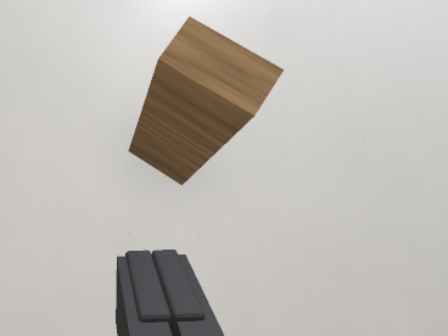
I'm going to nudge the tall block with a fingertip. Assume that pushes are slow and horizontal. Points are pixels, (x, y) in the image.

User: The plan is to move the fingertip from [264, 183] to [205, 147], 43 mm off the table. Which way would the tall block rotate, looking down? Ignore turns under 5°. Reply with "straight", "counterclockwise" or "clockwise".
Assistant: straight
